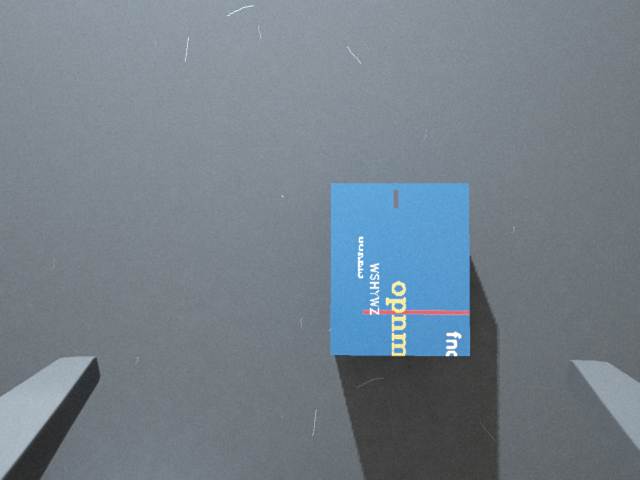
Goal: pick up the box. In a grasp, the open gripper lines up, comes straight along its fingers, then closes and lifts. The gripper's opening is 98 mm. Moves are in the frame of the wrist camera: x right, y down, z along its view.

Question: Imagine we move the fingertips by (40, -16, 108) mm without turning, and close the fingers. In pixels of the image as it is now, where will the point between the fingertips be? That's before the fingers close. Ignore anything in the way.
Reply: (420, 266)

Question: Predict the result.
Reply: It's held firmly, and lifts cleanly.

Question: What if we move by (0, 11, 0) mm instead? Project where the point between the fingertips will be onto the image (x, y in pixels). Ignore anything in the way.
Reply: (330, 418)

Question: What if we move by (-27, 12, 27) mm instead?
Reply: (225, 389)

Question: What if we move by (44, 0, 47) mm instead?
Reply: (475, 329)

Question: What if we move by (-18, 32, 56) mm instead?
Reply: (269, 424)
